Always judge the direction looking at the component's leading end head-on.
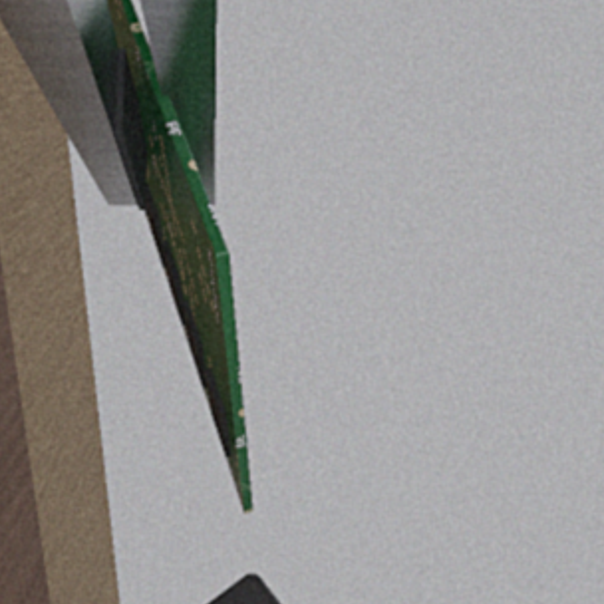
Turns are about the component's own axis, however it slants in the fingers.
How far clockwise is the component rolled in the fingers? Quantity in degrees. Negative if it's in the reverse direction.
+17
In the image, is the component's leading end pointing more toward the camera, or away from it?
away
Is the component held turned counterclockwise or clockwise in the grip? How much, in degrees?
clockwise, 17°
